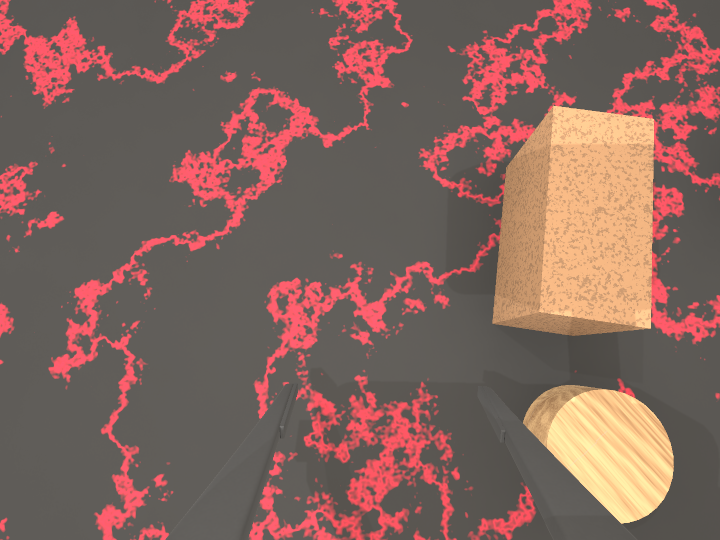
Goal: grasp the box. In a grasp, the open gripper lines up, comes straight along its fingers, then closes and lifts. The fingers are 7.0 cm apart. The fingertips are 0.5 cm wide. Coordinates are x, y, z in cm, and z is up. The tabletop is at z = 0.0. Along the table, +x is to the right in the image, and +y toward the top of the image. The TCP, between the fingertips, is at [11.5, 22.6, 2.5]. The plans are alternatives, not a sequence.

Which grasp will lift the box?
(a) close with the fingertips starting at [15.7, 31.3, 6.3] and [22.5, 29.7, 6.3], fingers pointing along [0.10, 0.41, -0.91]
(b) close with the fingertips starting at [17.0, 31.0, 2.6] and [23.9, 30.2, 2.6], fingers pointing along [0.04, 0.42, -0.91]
(b)

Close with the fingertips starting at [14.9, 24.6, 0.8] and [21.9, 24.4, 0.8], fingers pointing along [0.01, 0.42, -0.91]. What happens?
The fingers miss it, and close on air.

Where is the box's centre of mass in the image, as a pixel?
[564, 232]

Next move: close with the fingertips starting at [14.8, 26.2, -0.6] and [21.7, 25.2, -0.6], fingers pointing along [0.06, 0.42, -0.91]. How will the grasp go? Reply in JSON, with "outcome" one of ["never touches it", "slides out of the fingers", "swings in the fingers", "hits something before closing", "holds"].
{"outcome": "hits something before closing"}

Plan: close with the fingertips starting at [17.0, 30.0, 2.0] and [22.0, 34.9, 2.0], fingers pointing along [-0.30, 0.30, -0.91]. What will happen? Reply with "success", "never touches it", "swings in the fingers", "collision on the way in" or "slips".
collision on the way in

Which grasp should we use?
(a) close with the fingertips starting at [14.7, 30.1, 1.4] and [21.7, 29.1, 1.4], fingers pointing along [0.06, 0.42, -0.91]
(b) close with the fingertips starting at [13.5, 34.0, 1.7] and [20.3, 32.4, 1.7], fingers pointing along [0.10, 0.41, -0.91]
(a)
